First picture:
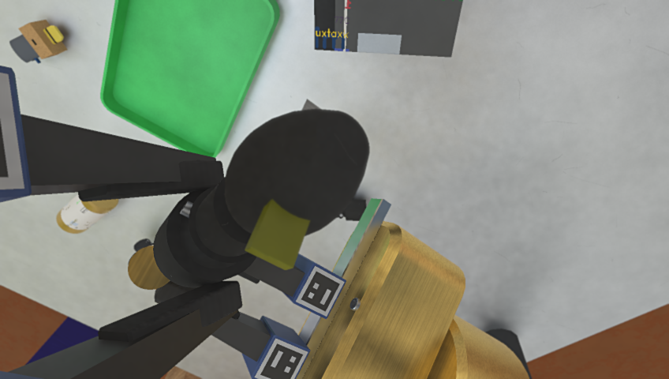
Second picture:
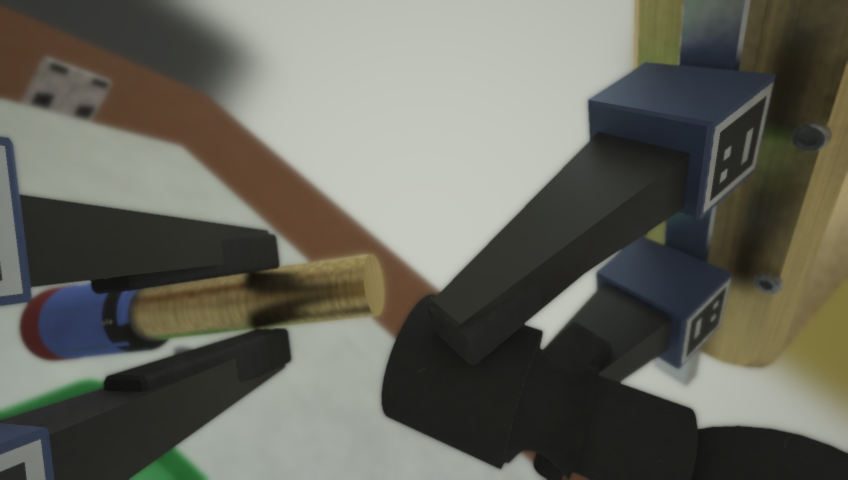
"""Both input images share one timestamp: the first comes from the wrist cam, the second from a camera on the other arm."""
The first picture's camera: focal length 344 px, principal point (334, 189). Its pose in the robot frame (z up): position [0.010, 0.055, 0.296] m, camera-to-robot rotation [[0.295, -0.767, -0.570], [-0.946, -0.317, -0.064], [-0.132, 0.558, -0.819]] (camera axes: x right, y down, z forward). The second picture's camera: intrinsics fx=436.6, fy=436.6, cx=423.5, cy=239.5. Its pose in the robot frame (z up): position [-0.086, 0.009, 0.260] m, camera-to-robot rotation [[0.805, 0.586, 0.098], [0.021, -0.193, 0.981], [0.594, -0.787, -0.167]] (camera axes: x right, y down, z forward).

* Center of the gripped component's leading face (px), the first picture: (197, 246)
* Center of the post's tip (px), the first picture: (151, 267)
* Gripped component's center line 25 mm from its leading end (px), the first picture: (224, 226)
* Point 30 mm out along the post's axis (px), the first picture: (113, 288)
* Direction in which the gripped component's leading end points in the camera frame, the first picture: [-0.55, 0.31, 0.77]
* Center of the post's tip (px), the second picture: (375, 284)
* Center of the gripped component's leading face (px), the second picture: (412, 353)
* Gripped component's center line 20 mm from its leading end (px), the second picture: (523, 397)
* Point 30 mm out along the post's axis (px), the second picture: (528, 265)
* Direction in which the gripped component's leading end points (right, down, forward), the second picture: [-0.90, -0.26, 0.35]
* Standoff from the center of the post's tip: 7.9 mm
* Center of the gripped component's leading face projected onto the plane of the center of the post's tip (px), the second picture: (370, 357)
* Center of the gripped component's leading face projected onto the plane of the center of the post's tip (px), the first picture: (201, 244)
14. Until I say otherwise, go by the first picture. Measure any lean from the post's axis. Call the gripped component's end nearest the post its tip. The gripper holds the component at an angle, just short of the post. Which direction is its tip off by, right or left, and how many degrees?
Left, 20.0 degrees
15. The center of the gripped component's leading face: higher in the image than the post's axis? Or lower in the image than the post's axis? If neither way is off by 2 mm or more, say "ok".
Higher
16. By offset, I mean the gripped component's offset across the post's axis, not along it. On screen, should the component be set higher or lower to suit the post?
lower
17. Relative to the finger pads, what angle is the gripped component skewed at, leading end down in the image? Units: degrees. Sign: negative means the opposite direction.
13.0
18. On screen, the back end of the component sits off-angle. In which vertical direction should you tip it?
Down
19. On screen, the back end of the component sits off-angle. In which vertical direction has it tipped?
Up
